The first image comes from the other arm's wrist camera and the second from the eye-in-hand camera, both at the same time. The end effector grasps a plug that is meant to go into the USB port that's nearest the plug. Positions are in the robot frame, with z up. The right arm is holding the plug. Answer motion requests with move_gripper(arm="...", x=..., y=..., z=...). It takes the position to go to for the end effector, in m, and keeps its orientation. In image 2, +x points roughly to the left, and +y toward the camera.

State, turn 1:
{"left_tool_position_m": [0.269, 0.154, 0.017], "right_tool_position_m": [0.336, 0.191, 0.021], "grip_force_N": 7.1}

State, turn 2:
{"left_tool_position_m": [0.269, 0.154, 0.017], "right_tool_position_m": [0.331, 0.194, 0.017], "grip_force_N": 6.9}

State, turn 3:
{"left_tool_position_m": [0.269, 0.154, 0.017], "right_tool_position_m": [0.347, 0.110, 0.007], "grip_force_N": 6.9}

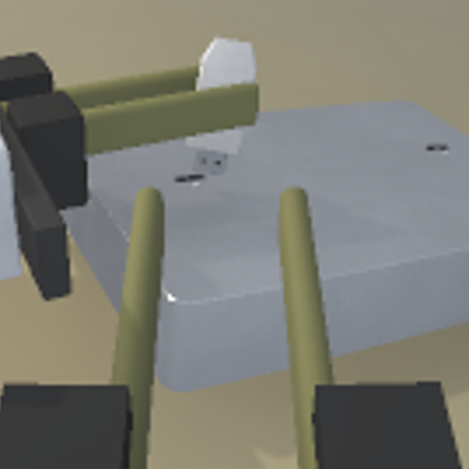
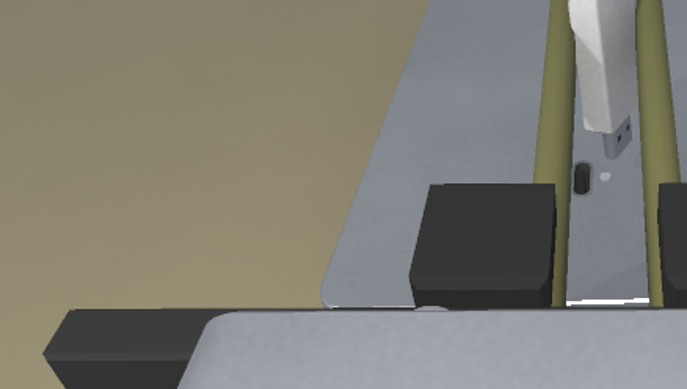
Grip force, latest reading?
6.9 N

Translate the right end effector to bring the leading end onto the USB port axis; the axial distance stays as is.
move_gripper(arm="right", x=0.354, y=0.112, z=0.007)
